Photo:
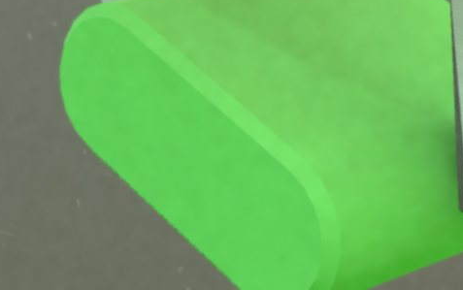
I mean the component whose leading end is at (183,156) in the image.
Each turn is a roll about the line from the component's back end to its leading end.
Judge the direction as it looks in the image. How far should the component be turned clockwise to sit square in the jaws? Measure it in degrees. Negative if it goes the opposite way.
-26
